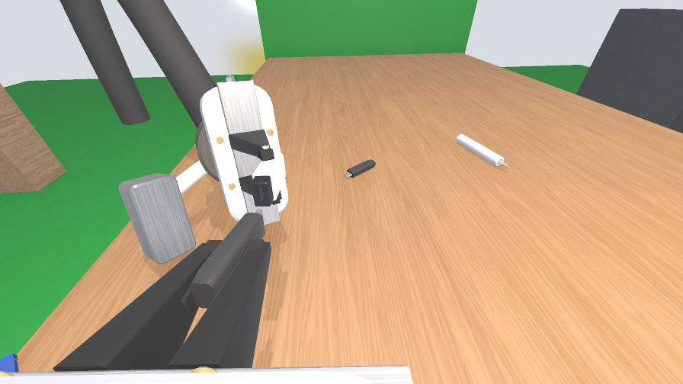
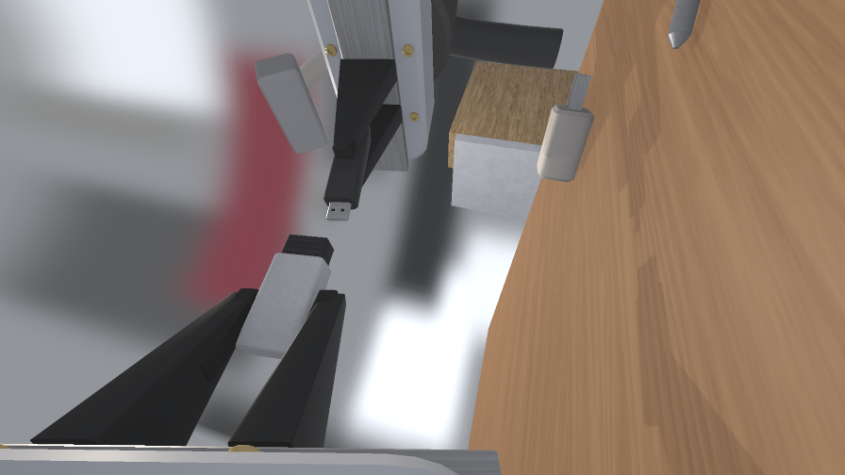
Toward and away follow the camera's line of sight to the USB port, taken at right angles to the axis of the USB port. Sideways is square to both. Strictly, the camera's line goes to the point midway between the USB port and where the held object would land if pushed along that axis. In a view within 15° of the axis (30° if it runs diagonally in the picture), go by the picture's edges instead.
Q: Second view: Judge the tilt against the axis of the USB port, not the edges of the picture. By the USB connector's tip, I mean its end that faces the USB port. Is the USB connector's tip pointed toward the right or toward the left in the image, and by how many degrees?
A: Toward the right, 6°
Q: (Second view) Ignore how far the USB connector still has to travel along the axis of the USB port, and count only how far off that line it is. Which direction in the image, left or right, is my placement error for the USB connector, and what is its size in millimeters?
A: Right, 5.3 mm
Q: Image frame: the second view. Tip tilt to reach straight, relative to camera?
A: 3° toward the camera.
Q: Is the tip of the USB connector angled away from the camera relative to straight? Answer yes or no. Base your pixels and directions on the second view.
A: yes
